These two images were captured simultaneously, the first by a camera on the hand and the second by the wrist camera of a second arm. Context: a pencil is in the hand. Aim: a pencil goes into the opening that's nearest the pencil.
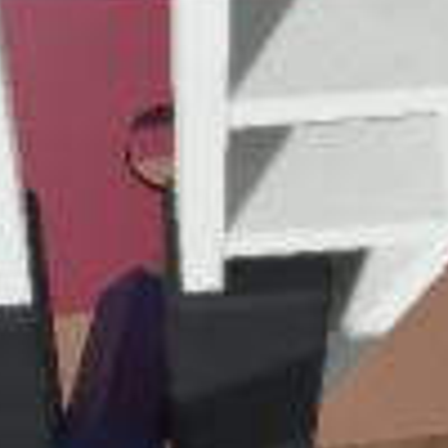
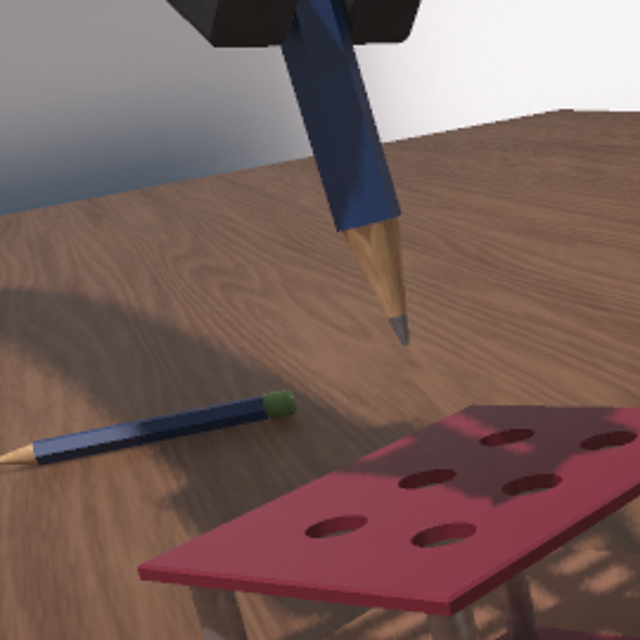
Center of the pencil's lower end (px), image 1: [155, 261]
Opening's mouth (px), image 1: [169, 150]
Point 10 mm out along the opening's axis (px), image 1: [162, 193]
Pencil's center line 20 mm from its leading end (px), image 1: [136, 343]
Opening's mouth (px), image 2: [443, 534]
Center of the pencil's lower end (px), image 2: [406, 345]
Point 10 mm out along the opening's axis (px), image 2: [425, 452]
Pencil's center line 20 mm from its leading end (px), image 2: [350, 159]
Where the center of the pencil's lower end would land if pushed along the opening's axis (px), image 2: [448, 535]
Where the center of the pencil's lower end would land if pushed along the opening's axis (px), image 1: [170, 158]

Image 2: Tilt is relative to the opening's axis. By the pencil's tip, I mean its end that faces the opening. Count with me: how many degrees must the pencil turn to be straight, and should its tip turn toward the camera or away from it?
4 degrees, away from the camera.

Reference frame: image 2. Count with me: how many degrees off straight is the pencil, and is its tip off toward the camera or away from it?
4 degrees, toward the camera.

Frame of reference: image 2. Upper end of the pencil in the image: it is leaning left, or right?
left

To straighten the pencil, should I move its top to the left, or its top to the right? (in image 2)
Top to the right
